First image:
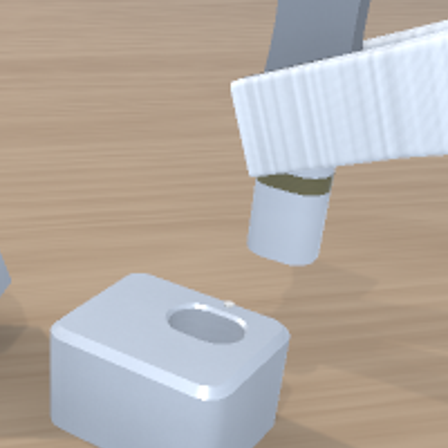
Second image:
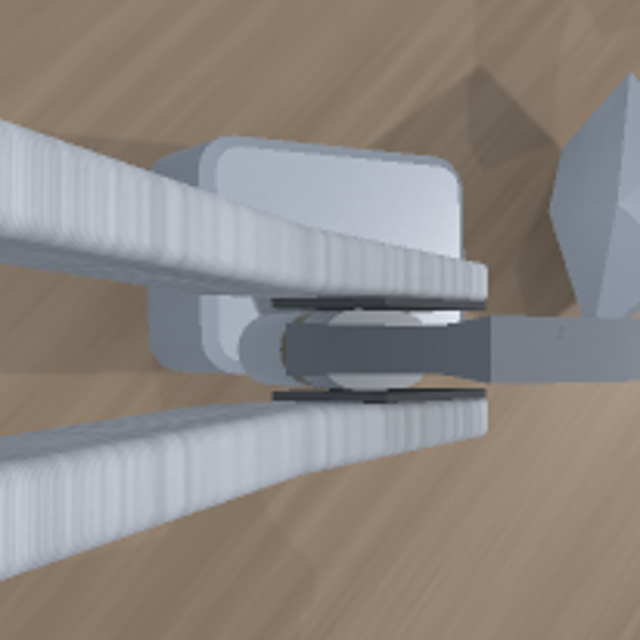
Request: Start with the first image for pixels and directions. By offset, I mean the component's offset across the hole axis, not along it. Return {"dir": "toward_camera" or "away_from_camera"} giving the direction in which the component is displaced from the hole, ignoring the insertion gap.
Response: {"dir": "away_from_camera"}

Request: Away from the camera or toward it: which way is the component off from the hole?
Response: away

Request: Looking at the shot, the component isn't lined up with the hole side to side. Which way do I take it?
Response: Left

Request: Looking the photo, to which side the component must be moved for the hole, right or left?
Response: Left
